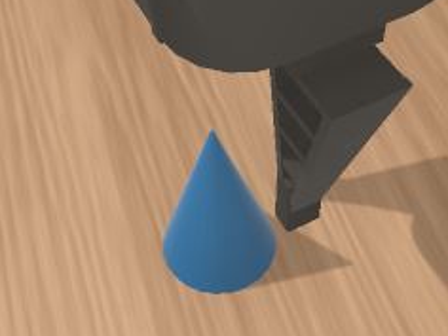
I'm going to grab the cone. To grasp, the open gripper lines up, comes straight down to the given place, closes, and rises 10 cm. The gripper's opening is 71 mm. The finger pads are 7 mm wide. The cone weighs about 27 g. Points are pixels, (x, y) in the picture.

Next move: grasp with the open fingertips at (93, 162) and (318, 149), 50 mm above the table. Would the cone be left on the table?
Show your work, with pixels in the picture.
Way in: clear.
The fingers overlap it by 14 mm from their tips.
Width at the pads: 9 mm
Once gripped, the pads press on it about 15° from head-on.
Weight: about 27 g
Center of mass: (217, 218), 1 mm horizontally from the middle of where it's gripped
The pads can hold that.
Answer: No.
